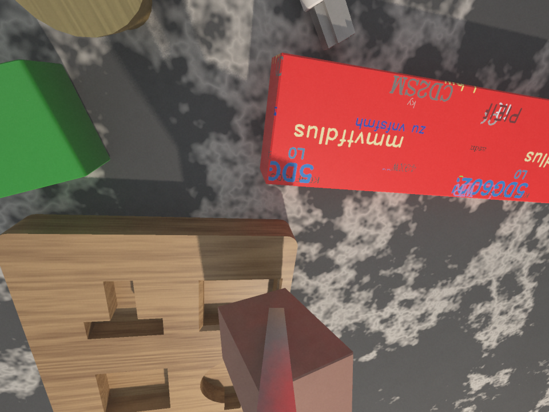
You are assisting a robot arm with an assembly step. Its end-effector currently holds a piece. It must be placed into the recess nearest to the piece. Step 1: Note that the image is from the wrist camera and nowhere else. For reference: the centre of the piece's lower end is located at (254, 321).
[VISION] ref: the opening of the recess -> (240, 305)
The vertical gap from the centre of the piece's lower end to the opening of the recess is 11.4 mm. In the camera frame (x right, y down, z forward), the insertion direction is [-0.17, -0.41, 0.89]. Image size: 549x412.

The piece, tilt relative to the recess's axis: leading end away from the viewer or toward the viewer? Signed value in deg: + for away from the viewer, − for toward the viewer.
+13
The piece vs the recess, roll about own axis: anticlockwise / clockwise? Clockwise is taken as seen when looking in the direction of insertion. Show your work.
Across its leading end, its midline runs from (220, 332) to (284, 311)
Matched to the recess, that would run from (220, 329) to (284, 313)
So it's rolled about 5° anticlockwise
=> Anticlockwise
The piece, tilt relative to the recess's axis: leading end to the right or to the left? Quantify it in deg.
16° left
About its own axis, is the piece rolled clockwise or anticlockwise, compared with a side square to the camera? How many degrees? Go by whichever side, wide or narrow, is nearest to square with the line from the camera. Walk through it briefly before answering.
Across its leading end, its midline runs from (220, 332) to (284, 311)
Square to the camera, that would run from (225, 344) to (281, 299)
So it's rolled about 25° clockwise
=> 25° clockwise
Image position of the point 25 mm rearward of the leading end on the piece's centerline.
(276, 355)
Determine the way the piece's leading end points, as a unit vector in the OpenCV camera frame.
[-0.43, -0.17, 0.88]
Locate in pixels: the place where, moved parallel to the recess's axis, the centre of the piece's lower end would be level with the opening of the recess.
(252, 303)
